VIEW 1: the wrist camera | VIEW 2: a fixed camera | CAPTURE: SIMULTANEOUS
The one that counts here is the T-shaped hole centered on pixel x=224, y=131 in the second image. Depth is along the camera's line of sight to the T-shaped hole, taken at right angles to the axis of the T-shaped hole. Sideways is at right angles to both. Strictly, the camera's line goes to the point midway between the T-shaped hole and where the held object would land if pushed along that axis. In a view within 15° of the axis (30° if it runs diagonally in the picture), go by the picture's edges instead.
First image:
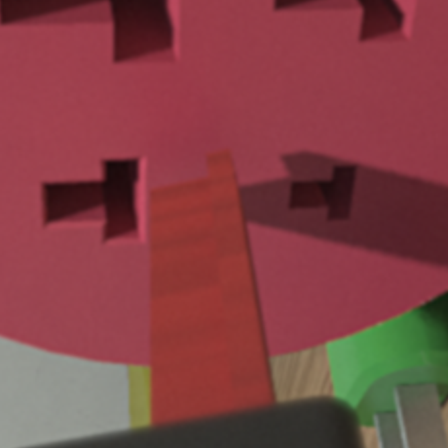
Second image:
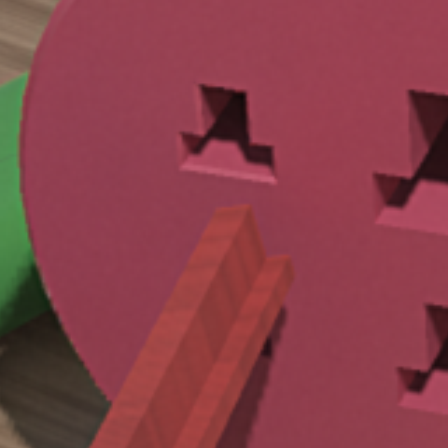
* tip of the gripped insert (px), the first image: (196, 196)
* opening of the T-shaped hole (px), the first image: (93, 203)
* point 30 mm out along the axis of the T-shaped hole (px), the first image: (115, 412)
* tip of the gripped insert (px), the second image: (245, 243)
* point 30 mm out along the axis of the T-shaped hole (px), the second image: (105, 305)
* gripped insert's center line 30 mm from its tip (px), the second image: (164, 403)
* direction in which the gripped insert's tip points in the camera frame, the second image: [0.23, -0.41, 0.88]
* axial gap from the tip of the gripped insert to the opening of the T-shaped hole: 4.4 mm
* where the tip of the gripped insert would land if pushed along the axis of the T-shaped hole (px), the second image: (260, 218)
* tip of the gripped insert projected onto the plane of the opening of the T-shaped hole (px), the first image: (190, 172)
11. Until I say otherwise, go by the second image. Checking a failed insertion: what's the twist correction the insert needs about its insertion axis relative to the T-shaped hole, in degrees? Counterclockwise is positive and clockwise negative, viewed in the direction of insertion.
-14°
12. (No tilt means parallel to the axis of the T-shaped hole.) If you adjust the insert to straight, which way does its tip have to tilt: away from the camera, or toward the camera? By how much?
Toward the camera, 8 degrees
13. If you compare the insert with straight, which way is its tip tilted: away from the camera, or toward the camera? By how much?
Away from the camera, 8 degrees
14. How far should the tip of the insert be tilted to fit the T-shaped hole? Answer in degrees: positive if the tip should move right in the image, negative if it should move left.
+3°
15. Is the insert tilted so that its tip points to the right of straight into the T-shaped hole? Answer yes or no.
no
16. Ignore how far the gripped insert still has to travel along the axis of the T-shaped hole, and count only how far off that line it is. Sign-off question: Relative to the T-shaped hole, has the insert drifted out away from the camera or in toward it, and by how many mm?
Out away from the camera, 6.6 mm
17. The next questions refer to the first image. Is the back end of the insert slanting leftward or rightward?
It slants leftward.
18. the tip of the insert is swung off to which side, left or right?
right
